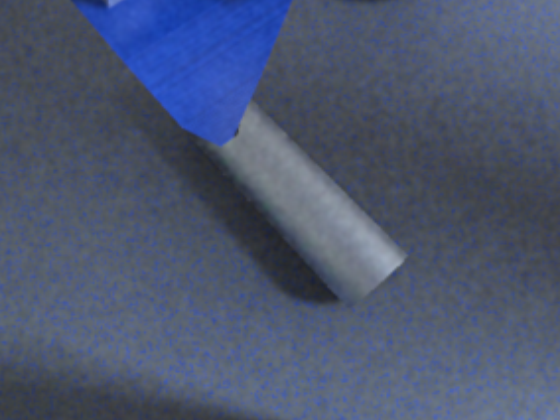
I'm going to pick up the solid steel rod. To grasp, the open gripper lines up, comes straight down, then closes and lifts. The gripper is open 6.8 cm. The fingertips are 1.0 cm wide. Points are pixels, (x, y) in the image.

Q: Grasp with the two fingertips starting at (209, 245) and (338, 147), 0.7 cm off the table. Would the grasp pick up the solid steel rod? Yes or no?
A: Yes
